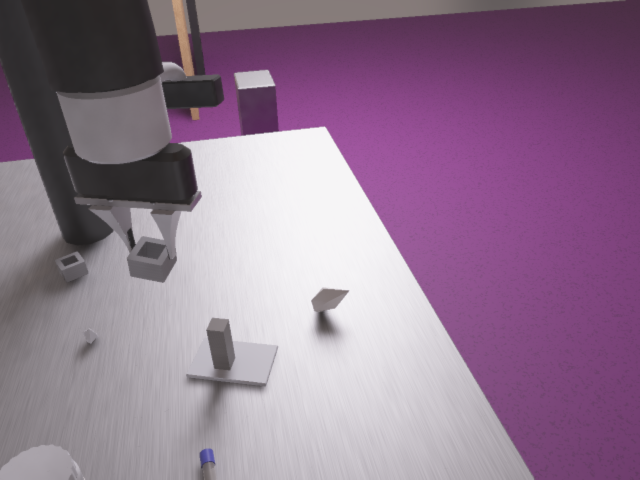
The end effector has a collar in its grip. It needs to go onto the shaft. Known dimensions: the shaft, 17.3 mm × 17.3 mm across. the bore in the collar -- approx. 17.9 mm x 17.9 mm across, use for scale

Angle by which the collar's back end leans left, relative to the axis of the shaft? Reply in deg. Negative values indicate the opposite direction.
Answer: -4
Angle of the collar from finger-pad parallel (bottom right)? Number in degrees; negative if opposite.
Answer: -8
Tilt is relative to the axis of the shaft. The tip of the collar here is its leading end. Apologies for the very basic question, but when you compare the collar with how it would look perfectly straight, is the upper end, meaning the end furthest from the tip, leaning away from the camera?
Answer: No
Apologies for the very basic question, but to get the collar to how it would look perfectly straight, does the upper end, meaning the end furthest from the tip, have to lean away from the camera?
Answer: Yes
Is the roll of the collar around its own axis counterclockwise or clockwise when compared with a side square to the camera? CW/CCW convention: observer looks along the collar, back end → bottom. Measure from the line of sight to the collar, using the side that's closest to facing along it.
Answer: clockwise
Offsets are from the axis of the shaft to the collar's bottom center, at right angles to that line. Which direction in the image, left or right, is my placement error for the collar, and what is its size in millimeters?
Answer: Left, 43 mm
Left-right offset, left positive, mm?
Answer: 43 mm
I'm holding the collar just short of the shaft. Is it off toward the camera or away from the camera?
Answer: It's off toward the camera.
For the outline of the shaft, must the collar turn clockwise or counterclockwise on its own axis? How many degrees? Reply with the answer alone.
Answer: 0 deg
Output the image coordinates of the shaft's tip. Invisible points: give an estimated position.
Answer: x=217, y=324
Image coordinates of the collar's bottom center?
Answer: x=154, y=268
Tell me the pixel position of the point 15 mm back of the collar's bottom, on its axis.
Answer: x=152, y=254
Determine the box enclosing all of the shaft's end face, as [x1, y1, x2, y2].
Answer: [206, 317, 228, 331]
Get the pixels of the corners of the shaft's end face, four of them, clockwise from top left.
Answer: x=212, y=317, x=228, y=319, x=223, y=331, x=206, y=329
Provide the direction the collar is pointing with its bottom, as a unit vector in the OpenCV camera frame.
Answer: [-0.09, 0.76, 0.65]
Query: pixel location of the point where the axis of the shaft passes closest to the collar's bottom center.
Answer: x=203, y=249
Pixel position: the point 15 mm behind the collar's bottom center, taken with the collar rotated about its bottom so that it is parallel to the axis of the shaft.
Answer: x=150, y=253
